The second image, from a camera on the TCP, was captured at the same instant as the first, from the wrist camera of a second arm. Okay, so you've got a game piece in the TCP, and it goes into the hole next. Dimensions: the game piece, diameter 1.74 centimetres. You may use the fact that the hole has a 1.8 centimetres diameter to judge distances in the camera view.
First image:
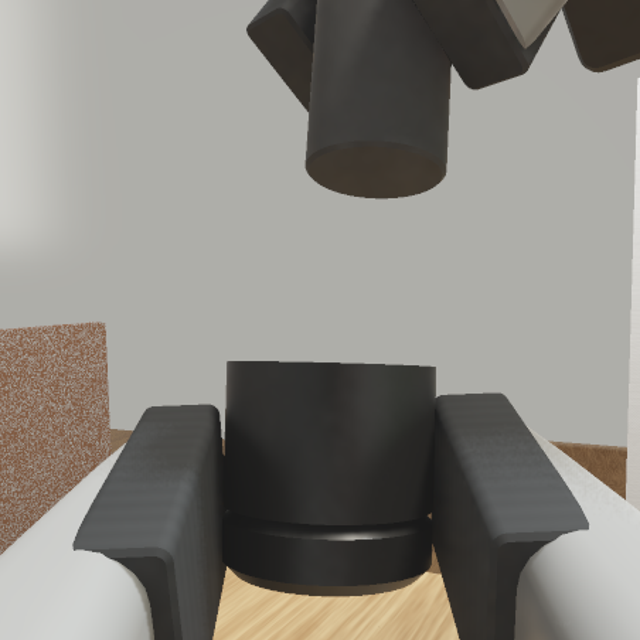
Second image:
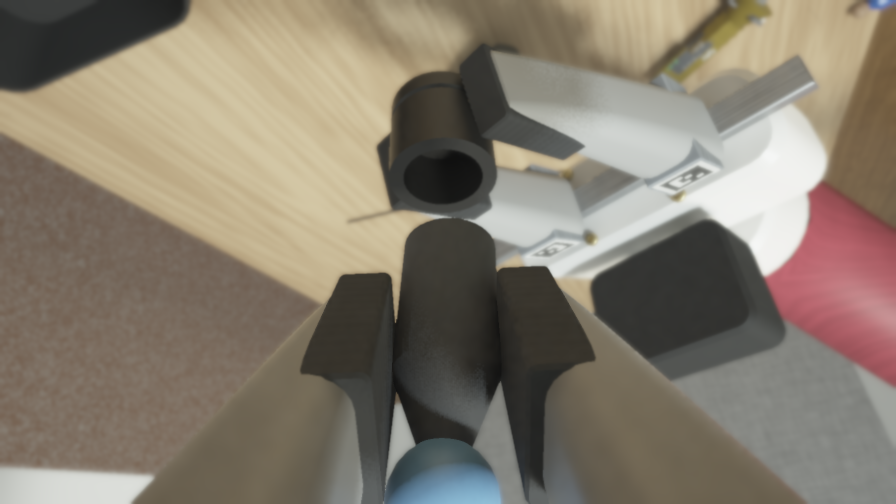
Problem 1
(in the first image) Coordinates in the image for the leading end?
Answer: (375, 174)

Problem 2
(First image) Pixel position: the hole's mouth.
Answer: (331, 364)

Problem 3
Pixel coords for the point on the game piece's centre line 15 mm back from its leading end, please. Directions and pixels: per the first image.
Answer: (381, 61)

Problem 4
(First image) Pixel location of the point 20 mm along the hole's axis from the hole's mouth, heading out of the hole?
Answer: (335, 195)

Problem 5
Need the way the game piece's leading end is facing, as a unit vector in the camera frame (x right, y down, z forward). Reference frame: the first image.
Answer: [-0.07, 0.99, -0.14]

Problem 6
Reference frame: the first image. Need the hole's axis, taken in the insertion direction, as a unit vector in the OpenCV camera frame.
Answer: [-0.03, 1.00, -0.03]

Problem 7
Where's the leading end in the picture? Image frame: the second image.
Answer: (449, 248)

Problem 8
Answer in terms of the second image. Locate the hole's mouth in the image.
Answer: (443, 178)

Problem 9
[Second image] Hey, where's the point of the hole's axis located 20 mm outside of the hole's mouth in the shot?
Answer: (446, 250)

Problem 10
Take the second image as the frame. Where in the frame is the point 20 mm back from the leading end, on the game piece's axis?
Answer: (447, 338)

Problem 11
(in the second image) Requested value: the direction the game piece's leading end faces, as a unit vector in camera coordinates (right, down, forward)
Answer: [0.02, -0.75, 0.66]

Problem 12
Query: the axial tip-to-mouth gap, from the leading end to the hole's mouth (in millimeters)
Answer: 23.5

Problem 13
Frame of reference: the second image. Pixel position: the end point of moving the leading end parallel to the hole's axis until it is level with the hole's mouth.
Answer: (445, 159)

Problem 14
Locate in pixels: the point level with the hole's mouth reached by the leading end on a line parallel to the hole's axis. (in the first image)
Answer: (370, 365)

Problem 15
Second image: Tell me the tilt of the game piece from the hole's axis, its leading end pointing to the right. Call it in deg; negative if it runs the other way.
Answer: 3.5

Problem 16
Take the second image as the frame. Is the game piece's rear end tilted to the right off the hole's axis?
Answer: no

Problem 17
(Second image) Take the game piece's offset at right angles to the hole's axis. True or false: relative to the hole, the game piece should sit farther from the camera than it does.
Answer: True

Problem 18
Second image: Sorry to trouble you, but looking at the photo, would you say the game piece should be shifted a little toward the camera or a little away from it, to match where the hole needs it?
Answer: away

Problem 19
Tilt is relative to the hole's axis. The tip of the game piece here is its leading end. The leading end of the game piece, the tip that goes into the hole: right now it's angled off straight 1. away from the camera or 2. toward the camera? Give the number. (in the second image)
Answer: 1

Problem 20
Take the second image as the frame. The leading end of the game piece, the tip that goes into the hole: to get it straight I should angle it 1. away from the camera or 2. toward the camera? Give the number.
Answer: 2

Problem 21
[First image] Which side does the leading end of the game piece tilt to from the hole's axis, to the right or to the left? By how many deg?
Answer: 2.0 deg left

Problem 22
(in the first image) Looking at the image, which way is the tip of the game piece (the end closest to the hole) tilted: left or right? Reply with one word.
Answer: left

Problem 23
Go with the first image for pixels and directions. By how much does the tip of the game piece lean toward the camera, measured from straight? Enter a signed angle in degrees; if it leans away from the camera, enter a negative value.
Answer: 6.8°

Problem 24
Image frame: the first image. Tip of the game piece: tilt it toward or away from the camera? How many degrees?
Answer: Away, 6.8°
